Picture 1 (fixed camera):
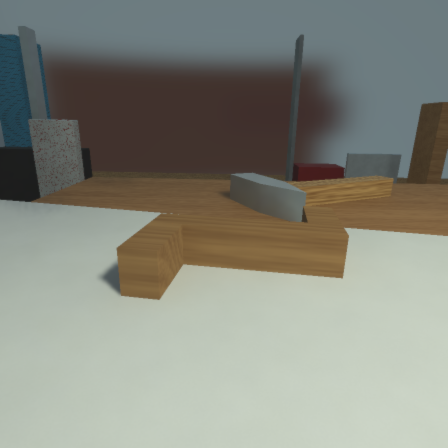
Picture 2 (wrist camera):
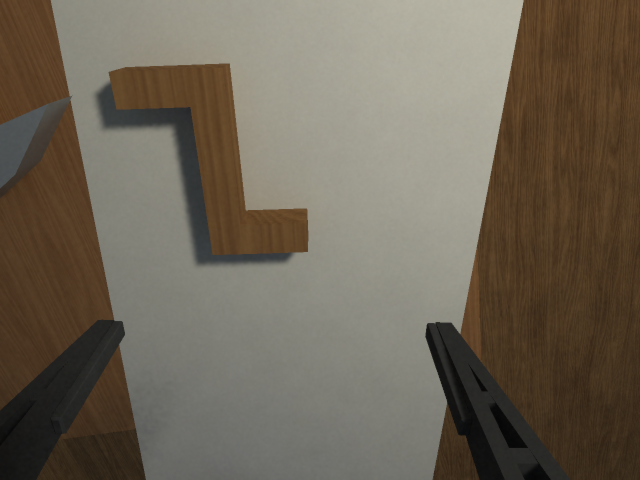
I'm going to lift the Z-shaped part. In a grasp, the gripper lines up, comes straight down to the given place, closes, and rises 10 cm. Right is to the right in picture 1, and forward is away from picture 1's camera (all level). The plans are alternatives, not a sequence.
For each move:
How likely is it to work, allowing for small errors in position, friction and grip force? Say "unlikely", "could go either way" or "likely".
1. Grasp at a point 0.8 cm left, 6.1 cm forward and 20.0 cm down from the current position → likely
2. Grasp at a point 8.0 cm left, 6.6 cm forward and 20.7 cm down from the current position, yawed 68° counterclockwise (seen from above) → could go either way
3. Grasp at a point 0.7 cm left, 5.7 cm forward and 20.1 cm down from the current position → likely
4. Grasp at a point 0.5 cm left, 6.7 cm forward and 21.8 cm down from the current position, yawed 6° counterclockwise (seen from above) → likely
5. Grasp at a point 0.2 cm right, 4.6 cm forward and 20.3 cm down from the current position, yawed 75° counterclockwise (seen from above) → unlikely
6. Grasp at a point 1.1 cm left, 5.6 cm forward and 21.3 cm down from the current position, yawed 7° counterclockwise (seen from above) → likely
